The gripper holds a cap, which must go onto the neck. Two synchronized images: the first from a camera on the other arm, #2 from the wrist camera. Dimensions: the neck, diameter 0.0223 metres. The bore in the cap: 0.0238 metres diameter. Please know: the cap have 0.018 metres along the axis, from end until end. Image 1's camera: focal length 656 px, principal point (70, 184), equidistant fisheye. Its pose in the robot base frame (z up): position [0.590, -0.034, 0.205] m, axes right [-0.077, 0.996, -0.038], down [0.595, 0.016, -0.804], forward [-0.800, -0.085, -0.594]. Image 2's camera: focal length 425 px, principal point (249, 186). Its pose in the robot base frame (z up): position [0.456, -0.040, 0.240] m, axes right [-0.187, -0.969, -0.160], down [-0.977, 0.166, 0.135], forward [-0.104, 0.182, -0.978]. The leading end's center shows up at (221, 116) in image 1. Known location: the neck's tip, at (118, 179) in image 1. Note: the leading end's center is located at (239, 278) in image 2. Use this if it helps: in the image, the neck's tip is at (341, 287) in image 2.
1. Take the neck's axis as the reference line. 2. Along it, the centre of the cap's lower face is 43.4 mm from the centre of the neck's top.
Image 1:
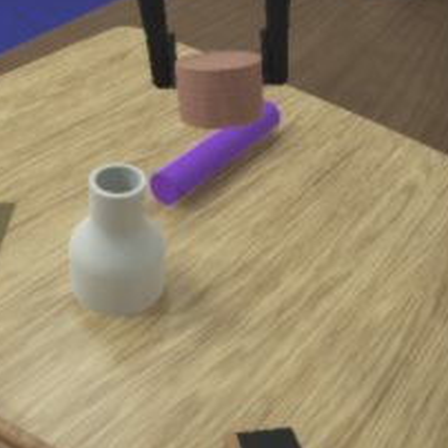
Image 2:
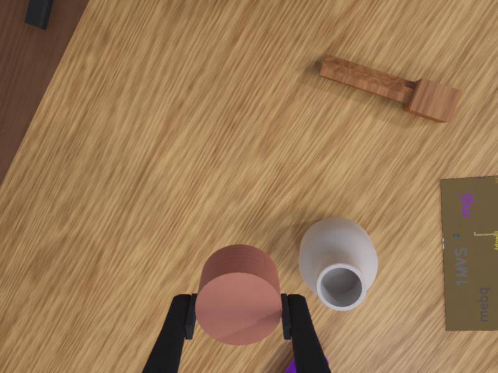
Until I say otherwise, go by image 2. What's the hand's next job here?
Swing the cap's back end 10° left and 11° to the near side, pivoting on its leading end. Shift the cap 39.5 mm right and 13.1 mm to the far side. Then guide it straight on.
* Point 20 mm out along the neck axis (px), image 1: (118, 135)
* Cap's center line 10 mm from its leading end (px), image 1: (219, 85)
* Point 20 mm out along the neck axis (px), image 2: (343, 305)
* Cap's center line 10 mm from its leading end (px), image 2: (239, 294)
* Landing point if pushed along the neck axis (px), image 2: (257, 244)
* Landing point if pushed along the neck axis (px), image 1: (210, 221)
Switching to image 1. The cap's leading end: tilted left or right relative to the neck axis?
Right
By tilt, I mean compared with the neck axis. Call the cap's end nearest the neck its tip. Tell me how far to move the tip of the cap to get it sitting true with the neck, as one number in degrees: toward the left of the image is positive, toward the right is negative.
7°
